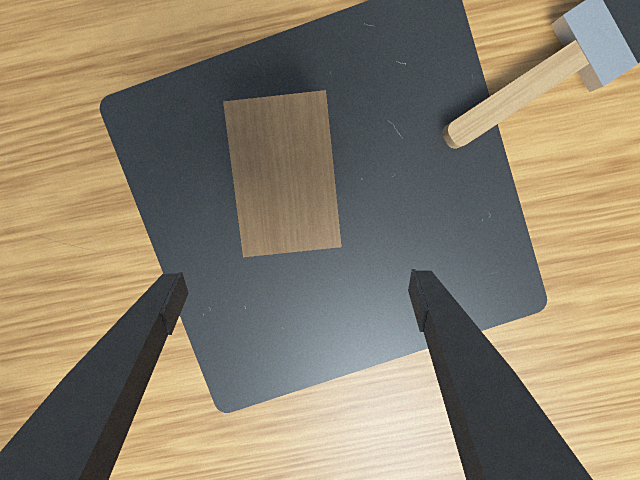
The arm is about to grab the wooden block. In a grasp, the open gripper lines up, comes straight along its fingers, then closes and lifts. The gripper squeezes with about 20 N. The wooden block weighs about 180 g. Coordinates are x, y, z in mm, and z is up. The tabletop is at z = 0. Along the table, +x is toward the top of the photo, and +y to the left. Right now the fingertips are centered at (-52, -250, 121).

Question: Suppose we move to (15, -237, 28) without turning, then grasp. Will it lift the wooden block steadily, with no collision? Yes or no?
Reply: Yes

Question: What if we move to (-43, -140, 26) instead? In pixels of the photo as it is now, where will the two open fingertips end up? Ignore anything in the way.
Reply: (72, 237) and (208, 235)

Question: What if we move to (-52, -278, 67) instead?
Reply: (273, 260) and (437, 258)

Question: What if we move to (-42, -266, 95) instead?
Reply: (240, 249) and (431, 247)

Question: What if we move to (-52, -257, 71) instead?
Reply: (233, 261) and (400, 258)

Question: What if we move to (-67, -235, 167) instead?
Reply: (75, 369) and (393, 365)

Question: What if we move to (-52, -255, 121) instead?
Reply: (198, 282) and (422, 279)

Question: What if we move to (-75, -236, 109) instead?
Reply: (168, 327) and (371, 325)
